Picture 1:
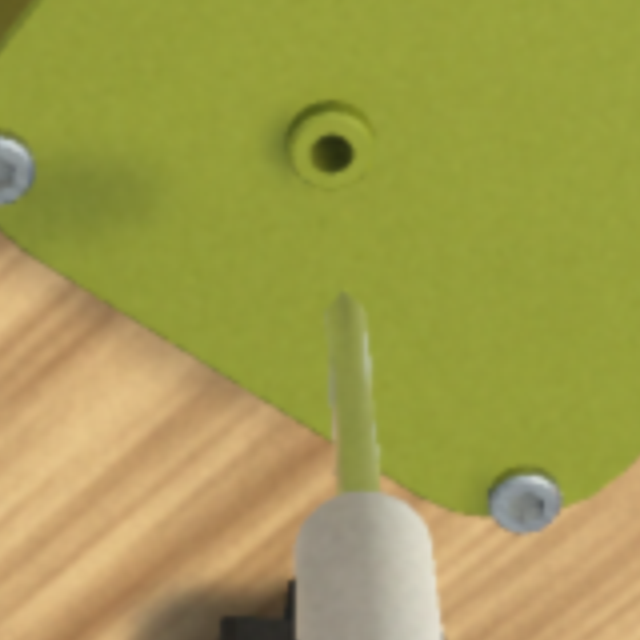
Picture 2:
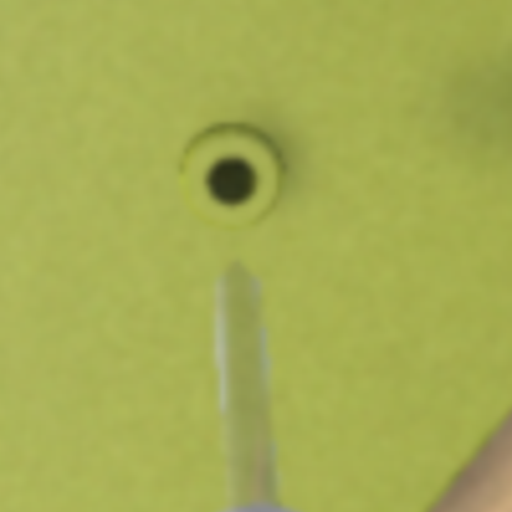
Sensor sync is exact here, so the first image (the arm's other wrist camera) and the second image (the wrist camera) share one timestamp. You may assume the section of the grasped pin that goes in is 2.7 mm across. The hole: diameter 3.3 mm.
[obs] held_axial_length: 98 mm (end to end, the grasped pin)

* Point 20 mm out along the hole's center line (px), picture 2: (235, 262)
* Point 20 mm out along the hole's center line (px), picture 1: (344, 295)
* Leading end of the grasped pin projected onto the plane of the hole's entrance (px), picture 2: (232, 182)
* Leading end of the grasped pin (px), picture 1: (343, 293)
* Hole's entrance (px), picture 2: (231, 181)
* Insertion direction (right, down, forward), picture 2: [0.00, -0.26, 0.97]
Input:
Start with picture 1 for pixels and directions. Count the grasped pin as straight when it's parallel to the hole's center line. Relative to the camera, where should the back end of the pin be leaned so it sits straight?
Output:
Away from the camera
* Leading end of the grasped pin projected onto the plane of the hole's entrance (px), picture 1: (330, 153)
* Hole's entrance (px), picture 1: (331, 153)
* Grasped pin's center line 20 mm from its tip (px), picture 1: (353, 416)
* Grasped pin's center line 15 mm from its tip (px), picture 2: (244, 372)
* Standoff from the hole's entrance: 20 mm
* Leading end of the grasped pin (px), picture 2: (235, 262)
